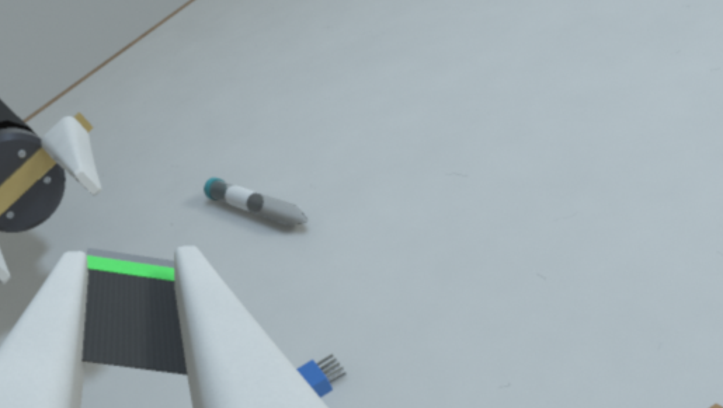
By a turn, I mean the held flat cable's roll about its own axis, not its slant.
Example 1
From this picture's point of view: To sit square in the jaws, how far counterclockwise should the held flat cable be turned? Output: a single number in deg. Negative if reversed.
12.1
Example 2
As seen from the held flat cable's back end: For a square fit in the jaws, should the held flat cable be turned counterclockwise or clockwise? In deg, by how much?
counterclockwise, 12.1 degrees
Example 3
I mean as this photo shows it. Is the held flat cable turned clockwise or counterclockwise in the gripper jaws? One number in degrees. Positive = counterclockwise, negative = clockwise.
-12.1
